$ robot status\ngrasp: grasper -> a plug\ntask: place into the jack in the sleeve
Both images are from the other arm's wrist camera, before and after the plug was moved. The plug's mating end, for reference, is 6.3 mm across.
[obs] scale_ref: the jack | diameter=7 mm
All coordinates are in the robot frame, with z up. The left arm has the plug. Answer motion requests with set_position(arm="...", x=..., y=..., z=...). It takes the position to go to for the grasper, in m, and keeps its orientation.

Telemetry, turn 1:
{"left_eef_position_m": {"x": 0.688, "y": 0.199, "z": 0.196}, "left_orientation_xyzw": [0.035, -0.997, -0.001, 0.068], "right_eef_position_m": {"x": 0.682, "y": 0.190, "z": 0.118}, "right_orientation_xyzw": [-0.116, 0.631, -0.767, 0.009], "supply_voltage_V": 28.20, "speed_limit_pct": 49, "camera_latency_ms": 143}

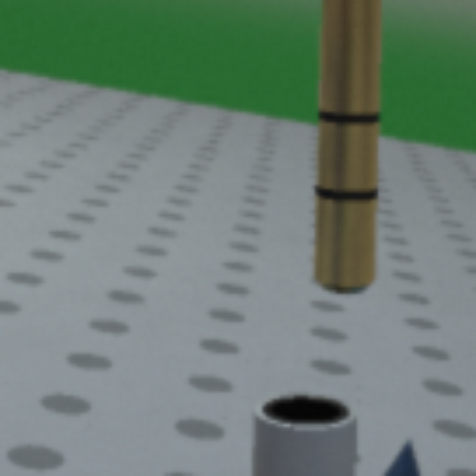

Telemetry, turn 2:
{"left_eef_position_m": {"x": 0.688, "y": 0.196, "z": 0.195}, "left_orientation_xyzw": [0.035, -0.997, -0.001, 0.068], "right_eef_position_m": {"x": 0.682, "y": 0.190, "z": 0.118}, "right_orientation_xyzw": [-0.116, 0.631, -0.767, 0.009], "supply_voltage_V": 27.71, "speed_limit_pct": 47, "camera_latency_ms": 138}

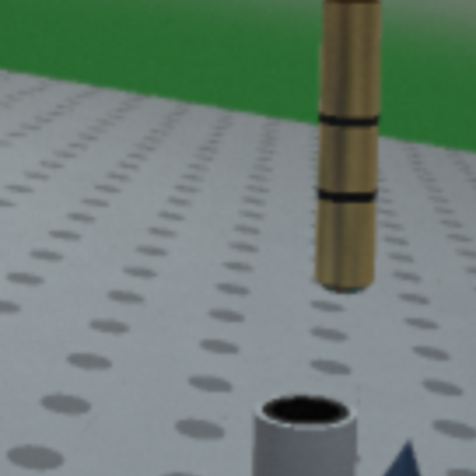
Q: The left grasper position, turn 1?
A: {"x": 0.688, "y": 0.199, "z": 0.196}
